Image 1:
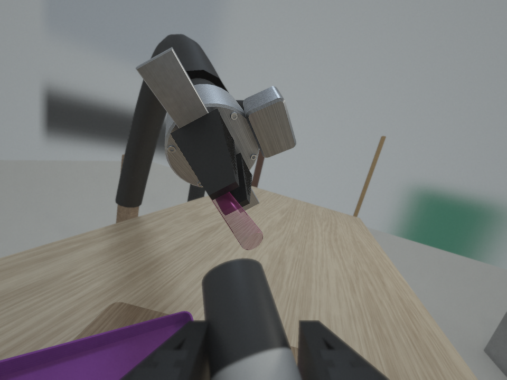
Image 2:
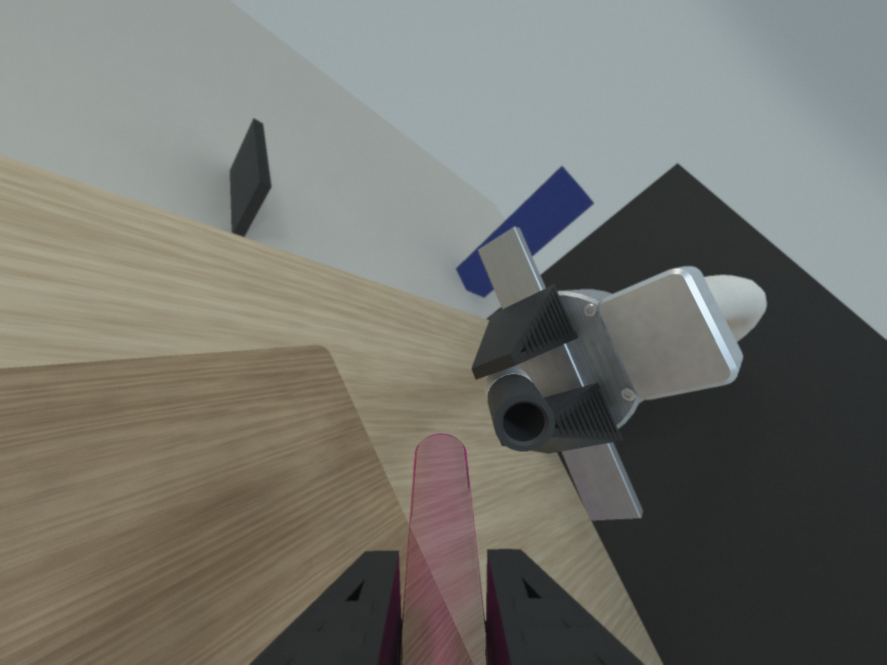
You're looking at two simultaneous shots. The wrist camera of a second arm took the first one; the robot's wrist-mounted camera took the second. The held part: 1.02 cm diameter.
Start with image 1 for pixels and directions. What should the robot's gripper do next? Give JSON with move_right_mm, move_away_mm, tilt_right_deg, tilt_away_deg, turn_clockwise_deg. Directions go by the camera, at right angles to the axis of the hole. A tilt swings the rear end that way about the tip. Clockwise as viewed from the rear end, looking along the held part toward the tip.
{"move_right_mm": -9.2, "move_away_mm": -19.3, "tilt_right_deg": 14, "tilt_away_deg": -1, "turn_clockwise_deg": 0}
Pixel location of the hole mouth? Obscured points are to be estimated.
[233, 277]
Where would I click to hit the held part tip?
[253, 241]
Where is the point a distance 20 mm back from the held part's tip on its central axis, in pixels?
[232, 212]
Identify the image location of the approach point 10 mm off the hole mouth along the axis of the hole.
[226, 245]
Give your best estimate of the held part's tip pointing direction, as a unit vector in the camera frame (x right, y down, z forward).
[0.50, 0.50, -0.70]
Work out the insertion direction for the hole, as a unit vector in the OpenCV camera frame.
[0.28, 0.61, -0.75]
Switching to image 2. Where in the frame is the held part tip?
[440, 451]
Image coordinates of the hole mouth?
[524, 423]
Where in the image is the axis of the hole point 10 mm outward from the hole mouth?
[533, 442]
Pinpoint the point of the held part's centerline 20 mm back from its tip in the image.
[442, 551]
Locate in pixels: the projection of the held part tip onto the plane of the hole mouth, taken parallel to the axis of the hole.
[443, 408]
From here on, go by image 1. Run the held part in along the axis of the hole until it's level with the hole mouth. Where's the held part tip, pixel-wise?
[272, 294]
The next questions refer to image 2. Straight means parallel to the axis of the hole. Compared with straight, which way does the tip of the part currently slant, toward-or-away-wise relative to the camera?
Toward the camera
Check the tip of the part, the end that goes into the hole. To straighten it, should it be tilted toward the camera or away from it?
Away from it
